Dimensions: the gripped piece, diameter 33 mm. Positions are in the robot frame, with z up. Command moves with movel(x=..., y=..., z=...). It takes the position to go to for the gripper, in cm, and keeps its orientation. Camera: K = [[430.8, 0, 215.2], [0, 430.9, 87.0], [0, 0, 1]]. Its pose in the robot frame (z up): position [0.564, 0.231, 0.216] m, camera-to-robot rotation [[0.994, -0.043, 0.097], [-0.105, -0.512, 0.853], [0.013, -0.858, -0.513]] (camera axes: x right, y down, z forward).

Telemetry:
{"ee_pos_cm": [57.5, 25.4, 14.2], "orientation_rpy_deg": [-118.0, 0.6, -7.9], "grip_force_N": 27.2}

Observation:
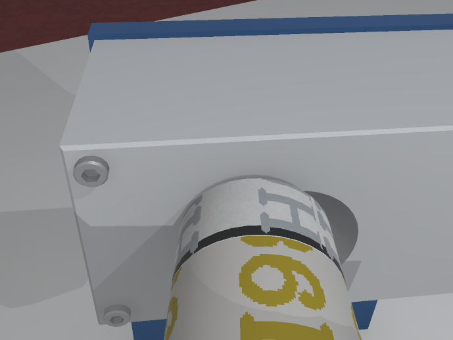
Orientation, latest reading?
[-118.0, 0.6, -7.9]
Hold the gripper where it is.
movel(x=57.5, y=25.4, z=14.2)
